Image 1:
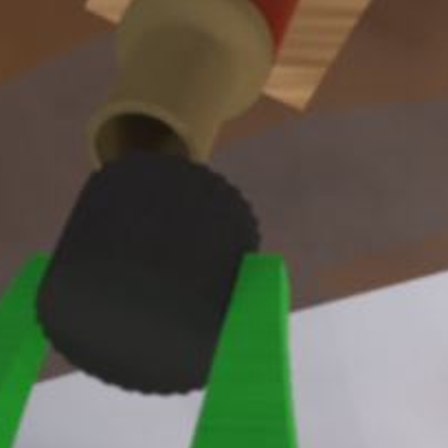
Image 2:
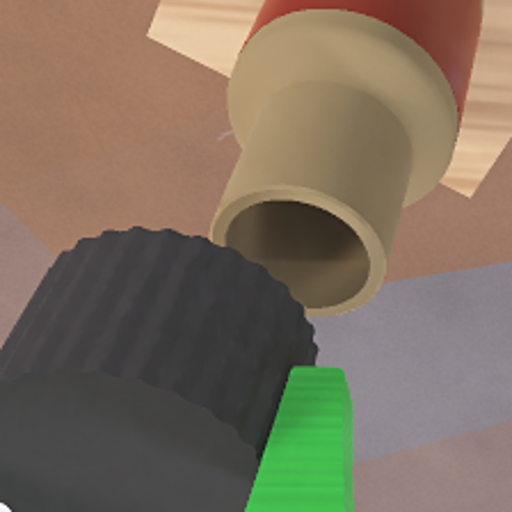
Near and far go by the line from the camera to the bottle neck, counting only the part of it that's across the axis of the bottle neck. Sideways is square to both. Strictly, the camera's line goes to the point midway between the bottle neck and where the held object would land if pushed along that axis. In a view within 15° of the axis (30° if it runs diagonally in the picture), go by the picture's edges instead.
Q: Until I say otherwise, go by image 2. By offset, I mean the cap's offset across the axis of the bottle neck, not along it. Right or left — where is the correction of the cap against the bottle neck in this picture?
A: Right
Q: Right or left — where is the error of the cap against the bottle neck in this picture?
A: Left
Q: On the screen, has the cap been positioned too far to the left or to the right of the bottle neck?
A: It has been positioned too far to the left.
